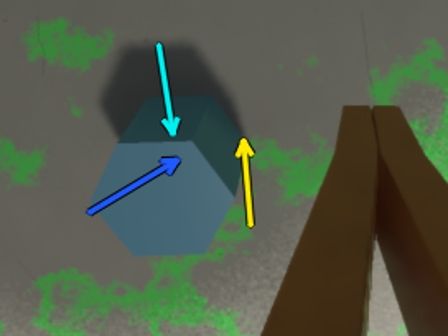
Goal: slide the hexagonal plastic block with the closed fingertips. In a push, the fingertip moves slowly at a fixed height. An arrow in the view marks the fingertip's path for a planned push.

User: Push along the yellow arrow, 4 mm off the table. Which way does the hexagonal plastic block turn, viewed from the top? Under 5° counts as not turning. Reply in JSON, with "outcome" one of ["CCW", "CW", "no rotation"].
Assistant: {"outcome": "CCW"}
